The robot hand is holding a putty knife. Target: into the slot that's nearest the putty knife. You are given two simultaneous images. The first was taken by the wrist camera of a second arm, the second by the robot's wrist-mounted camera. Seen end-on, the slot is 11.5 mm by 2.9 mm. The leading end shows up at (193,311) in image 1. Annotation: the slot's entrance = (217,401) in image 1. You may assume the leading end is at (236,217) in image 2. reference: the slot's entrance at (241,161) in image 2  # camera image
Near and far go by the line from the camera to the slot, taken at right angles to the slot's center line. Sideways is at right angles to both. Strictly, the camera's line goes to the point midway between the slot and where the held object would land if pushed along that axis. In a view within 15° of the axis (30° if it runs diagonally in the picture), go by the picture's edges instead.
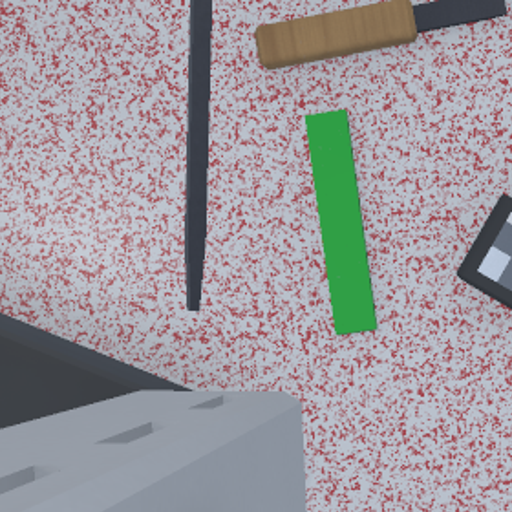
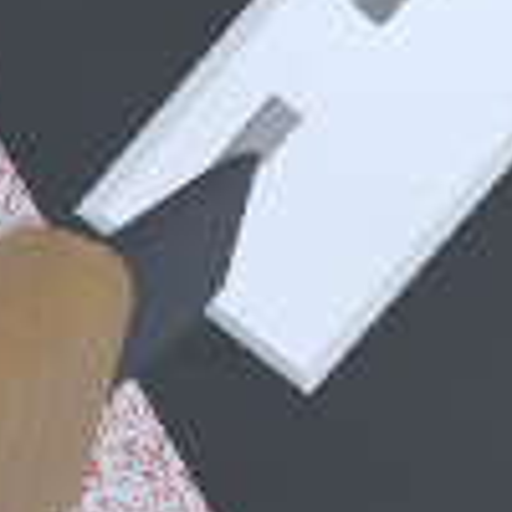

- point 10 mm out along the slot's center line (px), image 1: (212,319)
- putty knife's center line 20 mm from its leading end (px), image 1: (197,138)
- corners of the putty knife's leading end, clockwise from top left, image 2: (247,150), (260,154), (225,284), (212,280)
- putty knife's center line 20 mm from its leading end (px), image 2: (149,286)
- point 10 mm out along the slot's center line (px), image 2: (216,188)
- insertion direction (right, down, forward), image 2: [-0.08, -0.24, 0.97]
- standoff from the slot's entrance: 11 mm
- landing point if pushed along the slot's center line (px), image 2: (262,186)
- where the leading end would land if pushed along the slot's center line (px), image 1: (199,401)
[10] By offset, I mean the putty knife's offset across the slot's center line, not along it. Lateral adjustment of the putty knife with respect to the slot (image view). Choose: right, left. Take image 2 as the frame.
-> Left
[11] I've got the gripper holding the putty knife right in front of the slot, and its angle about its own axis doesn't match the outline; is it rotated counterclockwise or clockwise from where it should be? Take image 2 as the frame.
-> It's rotated 23.8° counterclockwise from where it should be.
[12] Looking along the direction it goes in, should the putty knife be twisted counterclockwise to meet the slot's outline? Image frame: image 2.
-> No.
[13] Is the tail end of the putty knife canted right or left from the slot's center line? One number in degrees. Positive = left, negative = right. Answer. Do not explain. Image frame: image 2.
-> 5.4
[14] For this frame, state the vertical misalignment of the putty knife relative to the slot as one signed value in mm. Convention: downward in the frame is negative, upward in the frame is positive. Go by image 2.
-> -2 mm
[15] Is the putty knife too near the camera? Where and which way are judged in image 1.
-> No
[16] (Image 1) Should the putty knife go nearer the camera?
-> Yes
